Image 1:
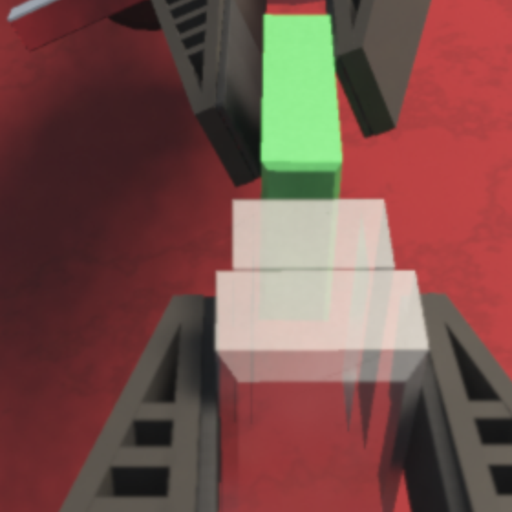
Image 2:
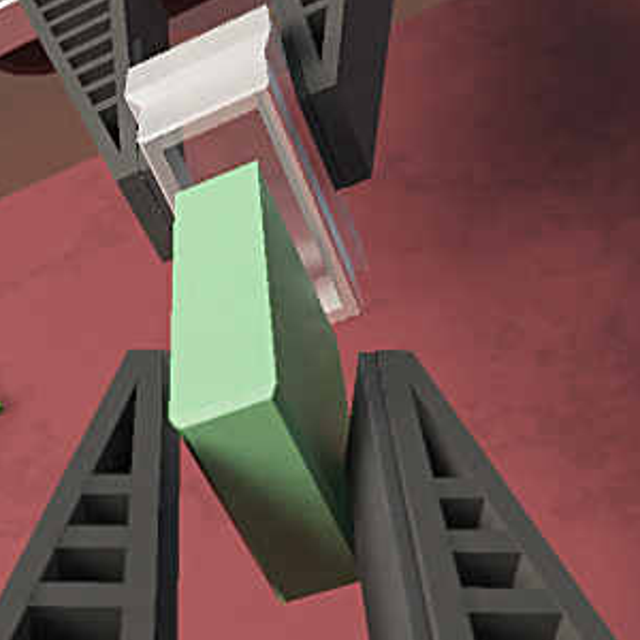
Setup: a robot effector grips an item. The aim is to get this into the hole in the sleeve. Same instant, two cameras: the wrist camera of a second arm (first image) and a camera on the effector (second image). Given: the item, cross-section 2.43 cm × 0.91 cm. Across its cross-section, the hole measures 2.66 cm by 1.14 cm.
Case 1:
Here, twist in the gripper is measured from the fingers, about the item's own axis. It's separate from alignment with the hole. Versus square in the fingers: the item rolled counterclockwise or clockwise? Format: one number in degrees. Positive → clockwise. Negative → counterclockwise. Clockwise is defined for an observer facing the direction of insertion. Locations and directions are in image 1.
-25
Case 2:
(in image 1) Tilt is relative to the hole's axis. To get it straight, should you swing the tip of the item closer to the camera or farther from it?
farther
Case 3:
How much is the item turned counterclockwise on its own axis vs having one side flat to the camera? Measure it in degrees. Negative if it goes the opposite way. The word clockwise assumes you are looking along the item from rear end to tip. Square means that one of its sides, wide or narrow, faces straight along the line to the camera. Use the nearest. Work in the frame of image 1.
3
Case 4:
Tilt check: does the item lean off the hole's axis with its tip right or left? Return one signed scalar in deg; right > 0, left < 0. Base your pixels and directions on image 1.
-1
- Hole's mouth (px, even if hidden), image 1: (301,300)
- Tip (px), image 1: (297,250)
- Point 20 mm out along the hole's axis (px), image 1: (293,187)
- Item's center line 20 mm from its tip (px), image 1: (295,157)
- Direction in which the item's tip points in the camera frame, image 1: [-0.03, 0.69, -0.72]
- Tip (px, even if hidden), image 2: (259,266)
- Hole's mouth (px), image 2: (255,231)
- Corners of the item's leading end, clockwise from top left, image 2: (184,194), (252,166), (328,333), (266,355)
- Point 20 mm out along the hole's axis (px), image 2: (263,318)
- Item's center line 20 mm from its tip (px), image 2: (268,379)
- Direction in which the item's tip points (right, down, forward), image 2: [0.03, -0.66, 0.75]
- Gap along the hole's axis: 8.5 mm
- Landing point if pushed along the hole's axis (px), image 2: (256,232)
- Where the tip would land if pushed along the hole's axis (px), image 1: (301,301)
